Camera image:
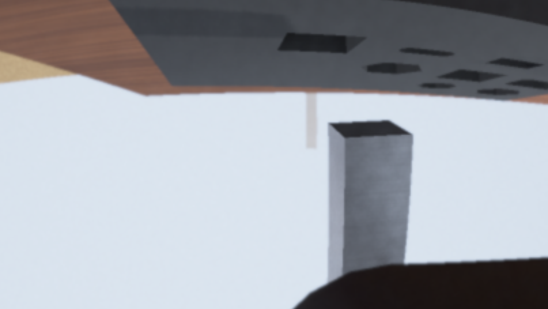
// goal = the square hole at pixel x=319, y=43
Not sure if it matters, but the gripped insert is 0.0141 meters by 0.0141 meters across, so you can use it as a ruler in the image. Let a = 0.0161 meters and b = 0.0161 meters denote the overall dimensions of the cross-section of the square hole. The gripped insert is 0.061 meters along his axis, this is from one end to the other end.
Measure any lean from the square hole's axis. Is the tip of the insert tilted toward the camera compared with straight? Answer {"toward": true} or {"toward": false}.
{"toward": true}
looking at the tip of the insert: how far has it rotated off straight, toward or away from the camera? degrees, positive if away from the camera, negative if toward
-16°
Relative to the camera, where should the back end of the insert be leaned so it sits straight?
Toward the camera
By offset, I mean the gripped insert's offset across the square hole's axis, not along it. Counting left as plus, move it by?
9.9 mm
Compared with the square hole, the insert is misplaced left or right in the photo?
Right
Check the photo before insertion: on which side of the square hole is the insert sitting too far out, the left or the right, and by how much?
The right, 9.9 mm
